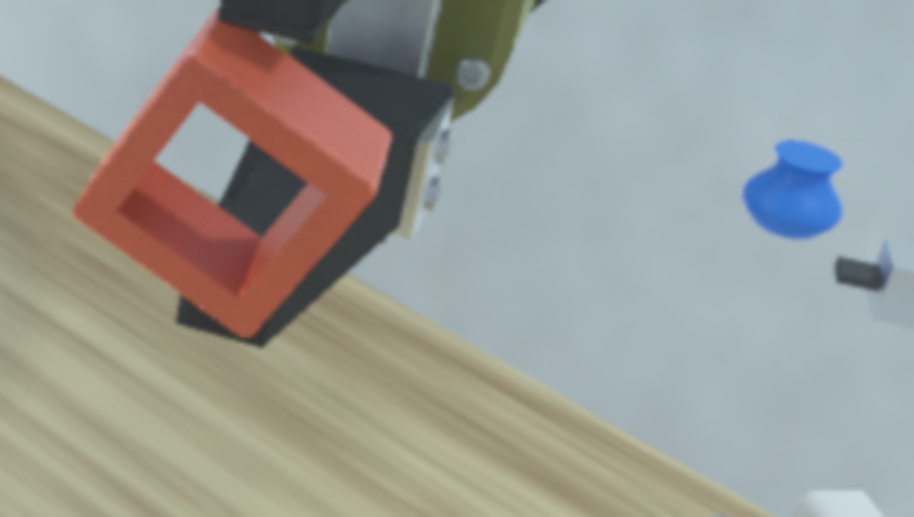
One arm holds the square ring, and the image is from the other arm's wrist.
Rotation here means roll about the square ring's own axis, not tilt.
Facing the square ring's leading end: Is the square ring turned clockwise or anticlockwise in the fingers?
Clockwise
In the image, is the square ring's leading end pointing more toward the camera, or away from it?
Toward
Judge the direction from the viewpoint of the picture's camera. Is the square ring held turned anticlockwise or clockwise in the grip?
Clockwise
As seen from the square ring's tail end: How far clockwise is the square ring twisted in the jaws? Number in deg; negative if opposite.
-27
